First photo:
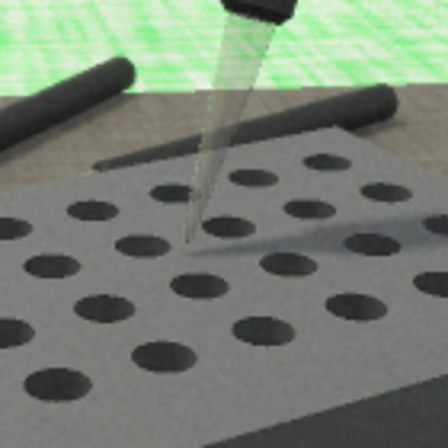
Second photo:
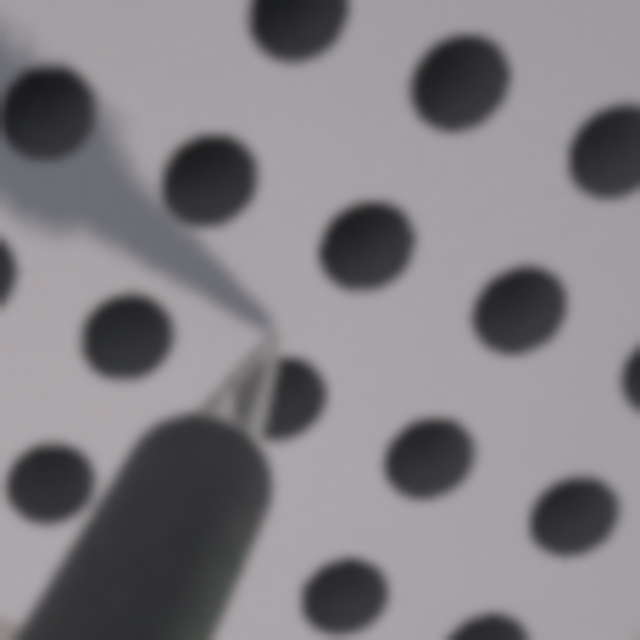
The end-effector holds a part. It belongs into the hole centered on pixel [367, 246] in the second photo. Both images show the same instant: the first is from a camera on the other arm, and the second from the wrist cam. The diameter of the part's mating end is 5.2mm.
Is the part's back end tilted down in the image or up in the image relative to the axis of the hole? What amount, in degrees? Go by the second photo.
up, 1°
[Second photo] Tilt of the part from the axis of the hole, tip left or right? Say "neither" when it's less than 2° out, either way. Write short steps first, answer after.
Tip at [273, 338]
30 mm back along its center line: [178, 520]
If it were straight, that would be at [412, 551]
The difference has a component of 224.7 px left
At about 19.88 px/mm, that's 224.7 / 19.88 = 11.3 mm
Its back end leans asin(11.3 / 30) = 22° that way, so its tip points right
Answer: right
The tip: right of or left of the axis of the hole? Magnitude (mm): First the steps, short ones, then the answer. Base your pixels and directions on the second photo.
Tip at [273, 338], hole at [367, 246]
Gap along the axis ≈ 1.3 mm
Pushed straight in, it lands at [268, 331]
Its miss has a component of 87.4 px left
Scale that way ≈ 15.92 px/mm
Offset = 87.4 / 15.92 = 5.5 mm
Answer: left, 5.5 mm
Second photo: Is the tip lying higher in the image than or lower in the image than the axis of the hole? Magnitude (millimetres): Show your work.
Tip at [273, 338], hole at [367, 246]
Gap along the axis ≈ 1.3 mm
Pushed straight in, it lands at [268, 331]
Its miss has a component of 84.9 px down in the image
Scale that way ≈ 15.27 px/mm
Offset = 84.9 / 15.27 = 5.6 mm
Answer: lower, 5.6 mm
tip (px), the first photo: [186, 242]
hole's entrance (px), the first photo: [199, 285]
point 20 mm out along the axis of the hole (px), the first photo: [211, 94]
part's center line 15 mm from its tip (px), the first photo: [227, 103]
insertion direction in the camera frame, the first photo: [0.00, 0.88, 0.48]
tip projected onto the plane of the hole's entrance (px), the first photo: [185, 253]
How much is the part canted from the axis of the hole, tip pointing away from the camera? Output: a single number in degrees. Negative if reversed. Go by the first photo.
-18
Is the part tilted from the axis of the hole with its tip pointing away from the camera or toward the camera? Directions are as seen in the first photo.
toward
